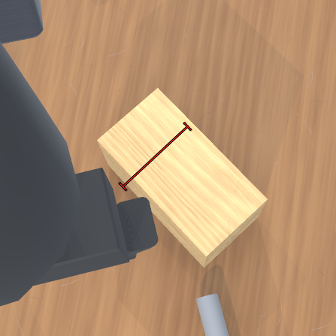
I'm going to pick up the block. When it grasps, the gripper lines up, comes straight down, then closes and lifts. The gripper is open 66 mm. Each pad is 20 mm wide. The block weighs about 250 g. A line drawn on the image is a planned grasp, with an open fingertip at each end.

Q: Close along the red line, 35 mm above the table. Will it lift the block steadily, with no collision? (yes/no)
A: yes
